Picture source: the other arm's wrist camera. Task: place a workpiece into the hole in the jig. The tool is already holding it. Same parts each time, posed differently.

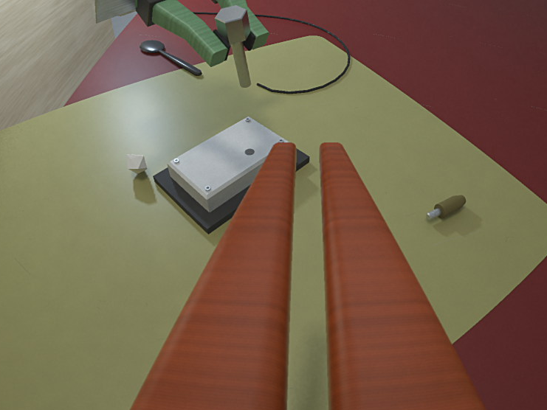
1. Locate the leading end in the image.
(245, 84)

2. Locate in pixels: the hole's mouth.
(249, 151)

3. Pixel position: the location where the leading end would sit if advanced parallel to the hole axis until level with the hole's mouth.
(251, 162)

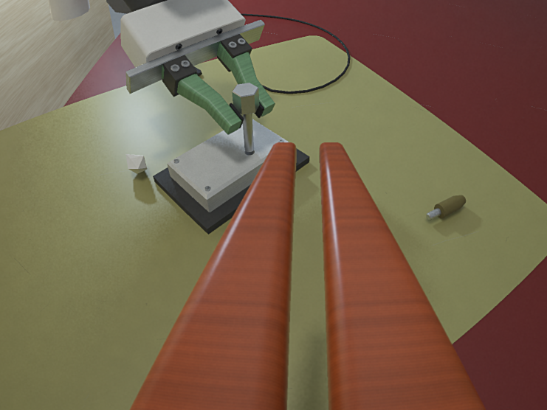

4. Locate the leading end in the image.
(249, 149)

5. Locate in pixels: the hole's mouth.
(249, 151)

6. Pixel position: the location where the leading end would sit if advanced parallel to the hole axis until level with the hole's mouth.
(249, 151)

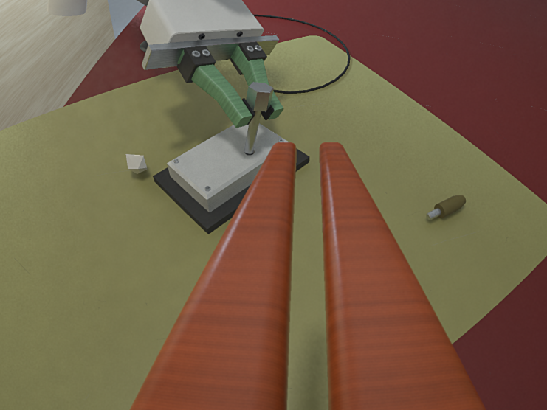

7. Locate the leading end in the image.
(248, 151)

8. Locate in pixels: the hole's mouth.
(249, 151)

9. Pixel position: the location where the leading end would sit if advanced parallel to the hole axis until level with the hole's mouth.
(248, 153)

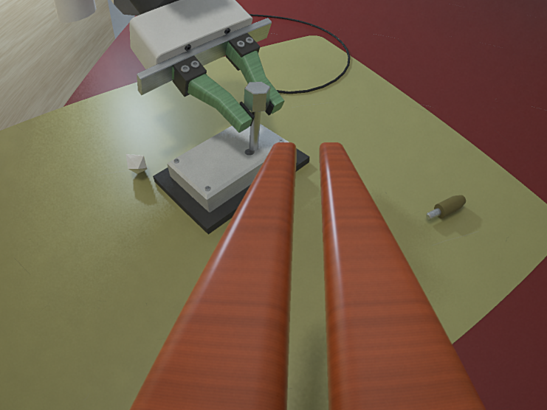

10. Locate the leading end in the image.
(253, 148)

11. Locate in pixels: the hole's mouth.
(249, 151)

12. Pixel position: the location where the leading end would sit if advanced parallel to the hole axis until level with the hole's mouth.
(253, 149)

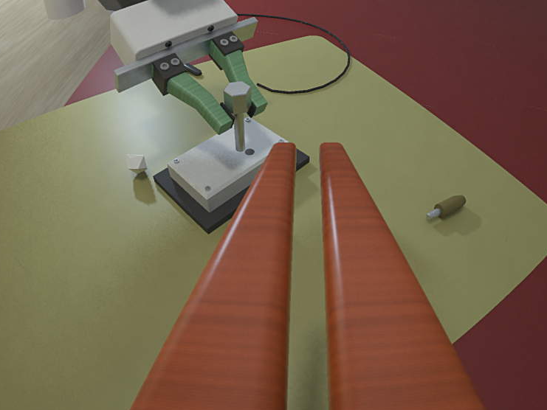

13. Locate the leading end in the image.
(240, 148)

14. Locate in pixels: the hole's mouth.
(249, 151)

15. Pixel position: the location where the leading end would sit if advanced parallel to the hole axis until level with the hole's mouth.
(241, 157)

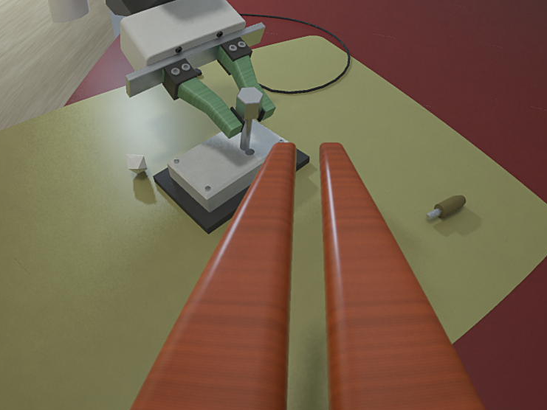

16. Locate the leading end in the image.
(244, 147)

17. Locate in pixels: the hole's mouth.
(249, 151)

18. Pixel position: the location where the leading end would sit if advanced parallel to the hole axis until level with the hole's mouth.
(244, 150)

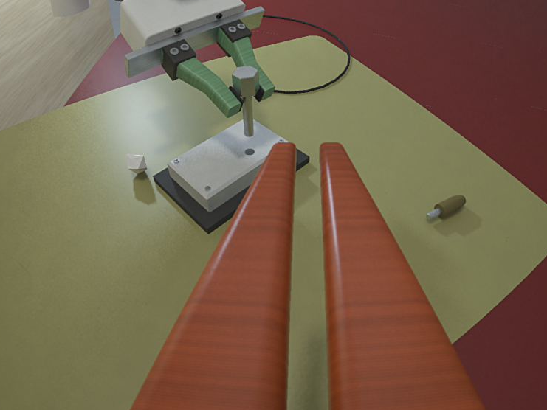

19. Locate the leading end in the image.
(249, 134)

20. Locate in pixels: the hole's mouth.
(249, 151)

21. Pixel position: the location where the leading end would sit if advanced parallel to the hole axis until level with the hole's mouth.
(250, 148)

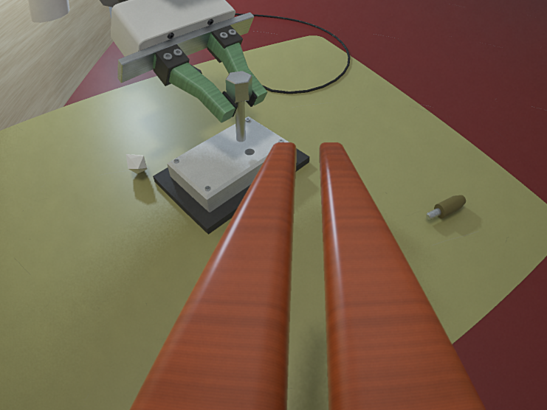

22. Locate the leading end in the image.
(241, 139)

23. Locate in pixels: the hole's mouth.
(249, 151)

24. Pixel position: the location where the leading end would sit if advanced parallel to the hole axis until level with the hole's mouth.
(242, 149)
